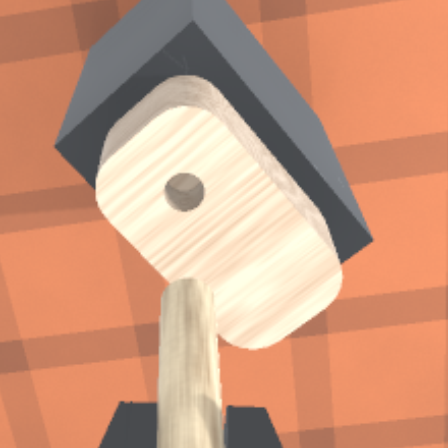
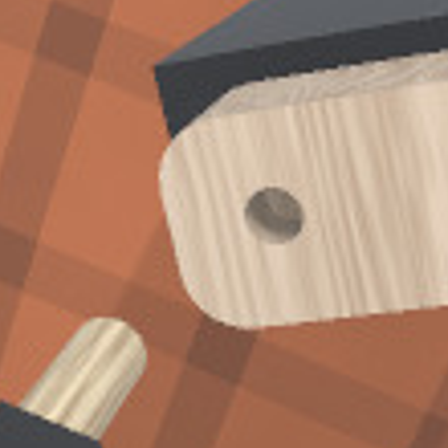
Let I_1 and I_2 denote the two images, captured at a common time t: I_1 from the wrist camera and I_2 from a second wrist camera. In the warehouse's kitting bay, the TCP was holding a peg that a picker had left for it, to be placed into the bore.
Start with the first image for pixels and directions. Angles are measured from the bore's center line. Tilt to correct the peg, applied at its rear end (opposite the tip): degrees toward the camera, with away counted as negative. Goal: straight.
2°
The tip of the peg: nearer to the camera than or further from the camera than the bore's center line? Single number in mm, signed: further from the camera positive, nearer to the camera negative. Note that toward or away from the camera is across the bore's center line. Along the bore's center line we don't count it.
-4.0
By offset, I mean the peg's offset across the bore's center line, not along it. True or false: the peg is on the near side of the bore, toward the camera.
True
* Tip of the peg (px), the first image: (187, 301)
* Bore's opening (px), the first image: (184, 192)
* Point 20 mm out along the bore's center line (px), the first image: (184, 244)
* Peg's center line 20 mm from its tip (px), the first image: (189, 405)
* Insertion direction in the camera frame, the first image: [0.03, -0.53, 0.85]
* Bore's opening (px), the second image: (274, 216)
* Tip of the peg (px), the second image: (109, 353)
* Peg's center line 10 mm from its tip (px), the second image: (70, 406)
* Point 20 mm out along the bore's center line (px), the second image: (228, 277)
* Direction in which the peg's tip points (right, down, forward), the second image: [0.26, -0.44, 0.86]
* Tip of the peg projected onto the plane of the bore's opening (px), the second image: (242, 195)
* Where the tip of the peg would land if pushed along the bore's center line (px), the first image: (185, 167)
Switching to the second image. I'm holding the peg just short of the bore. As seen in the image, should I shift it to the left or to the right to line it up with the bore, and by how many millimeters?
To the right, 3.5 mm
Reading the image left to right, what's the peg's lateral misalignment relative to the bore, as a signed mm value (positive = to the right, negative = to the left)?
-3.5 mm
